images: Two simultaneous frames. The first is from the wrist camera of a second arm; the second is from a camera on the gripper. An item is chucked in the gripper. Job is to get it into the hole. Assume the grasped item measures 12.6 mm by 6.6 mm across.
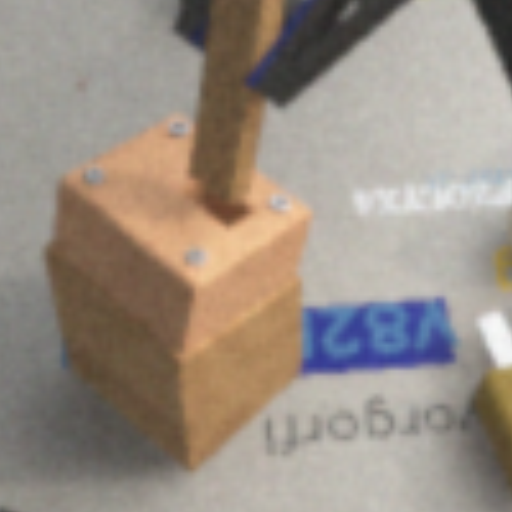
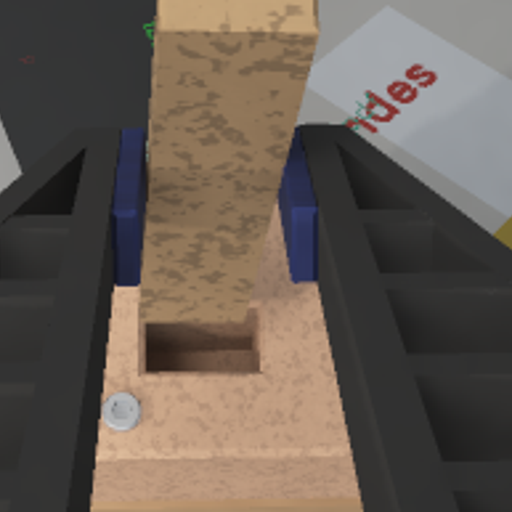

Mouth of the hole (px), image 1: (217, 200)
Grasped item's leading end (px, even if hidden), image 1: (218, 186)
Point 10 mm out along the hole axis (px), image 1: (224, 167)
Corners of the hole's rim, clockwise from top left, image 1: (181, 190), (207, 175), (254, 210), (228, 226)
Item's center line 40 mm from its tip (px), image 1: (242, 35)
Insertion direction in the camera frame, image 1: [-0.14, 0.85, 0.51]
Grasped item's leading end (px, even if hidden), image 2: (191, 298)
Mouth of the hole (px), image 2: (201, 337)
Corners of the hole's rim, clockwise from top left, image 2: (144, 307), (258, 305), (260, 369), (144, 370)
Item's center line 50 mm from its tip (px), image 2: (221, 108)
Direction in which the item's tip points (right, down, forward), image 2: [-0.07, 0.41, 0.91]
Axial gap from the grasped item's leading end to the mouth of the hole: 6.9 mm
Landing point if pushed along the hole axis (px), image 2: (190, 317)
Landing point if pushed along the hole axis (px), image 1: (213, 209)

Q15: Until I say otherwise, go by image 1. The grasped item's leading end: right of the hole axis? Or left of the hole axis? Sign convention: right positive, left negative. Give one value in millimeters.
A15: -0.5

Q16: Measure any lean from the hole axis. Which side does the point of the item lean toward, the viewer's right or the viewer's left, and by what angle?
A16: The viewer's right, 2°

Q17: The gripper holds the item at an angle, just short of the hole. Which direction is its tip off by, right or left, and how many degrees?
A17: Right, 2 degrees

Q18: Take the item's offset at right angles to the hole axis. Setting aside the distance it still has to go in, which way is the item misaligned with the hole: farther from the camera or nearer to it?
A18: Nearer

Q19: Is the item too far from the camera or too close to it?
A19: Too close to the camera, by 3.0 mm.

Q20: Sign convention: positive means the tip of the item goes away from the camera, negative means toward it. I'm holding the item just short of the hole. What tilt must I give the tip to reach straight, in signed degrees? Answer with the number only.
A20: 2

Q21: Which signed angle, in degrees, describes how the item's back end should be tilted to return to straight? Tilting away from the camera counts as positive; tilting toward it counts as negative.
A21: -2°

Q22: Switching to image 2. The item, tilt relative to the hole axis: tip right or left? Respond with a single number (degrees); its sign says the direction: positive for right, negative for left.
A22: -2
